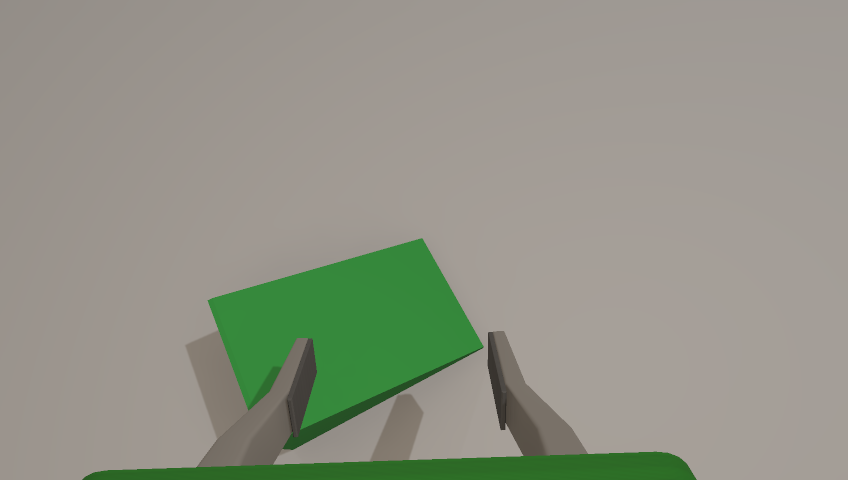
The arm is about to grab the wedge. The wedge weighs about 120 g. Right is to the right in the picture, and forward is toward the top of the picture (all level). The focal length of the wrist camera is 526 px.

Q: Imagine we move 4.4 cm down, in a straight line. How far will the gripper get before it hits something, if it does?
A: About 2.0 cm

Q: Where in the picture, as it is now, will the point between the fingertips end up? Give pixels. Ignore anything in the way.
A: (407, 372)

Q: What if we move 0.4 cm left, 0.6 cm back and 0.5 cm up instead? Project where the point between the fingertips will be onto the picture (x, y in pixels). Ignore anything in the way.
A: (387, 366)

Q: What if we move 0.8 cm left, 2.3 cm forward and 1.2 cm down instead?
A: (382, 296)

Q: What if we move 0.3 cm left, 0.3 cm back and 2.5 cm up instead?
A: (387, 345)
